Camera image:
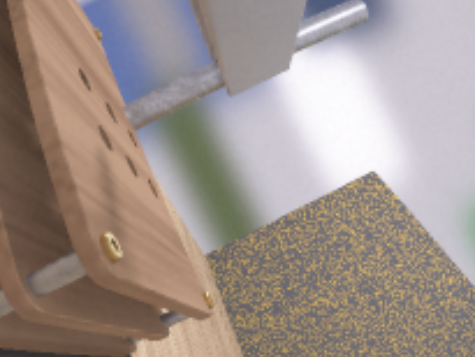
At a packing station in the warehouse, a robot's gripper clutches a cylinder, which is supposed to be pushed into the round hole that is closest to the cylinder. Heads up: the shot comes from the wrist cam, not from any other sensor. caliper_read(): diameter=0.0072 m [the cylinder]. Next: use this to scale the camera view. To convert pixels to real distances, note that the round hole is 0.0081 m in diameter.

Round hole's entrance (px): (105, 138)
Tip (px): (129, 118)
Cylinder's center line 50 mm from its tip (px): (298, 36)
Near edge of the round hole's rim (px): (102, 139)
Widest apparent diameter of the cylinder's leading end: 27 px
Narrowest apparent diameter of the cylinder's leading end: 3 px
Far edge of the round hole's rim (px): (107, 136)
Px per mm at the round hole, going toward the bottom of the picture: 3.6
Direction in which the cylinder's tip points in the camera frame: [-0.89, 0.44, -0.07]
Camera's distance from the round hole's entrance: 14.4 cm
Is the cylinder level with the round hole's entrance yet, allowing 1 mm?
No
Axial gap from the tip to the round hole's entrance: 9.0 mm
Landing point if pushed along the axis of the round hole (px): (99, 134)
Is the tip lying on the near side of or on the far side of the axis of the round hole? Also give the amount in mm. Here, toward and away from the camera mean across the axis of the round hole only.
Can't tell exactly from this view: somewhere between 13.0 mm to the near side and 2.0 mm to the far side. A closer look or another angle would help.
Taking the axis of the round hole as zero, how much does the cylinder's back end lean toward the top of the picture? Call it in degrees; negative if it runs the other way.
0
